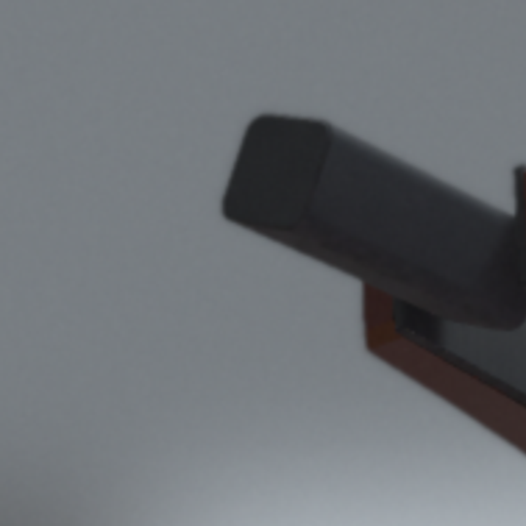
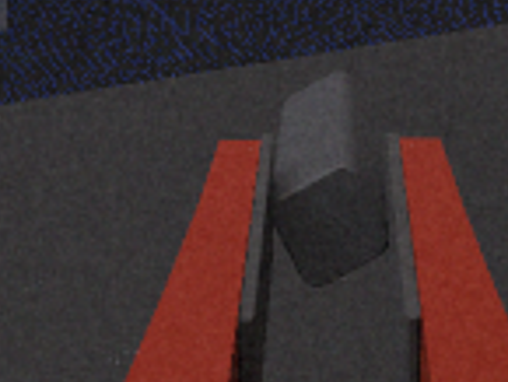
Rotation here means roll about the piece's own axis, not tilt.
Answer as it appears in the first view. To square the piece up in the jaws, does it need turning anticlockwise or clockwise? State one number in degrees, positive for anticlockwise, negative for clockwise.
28
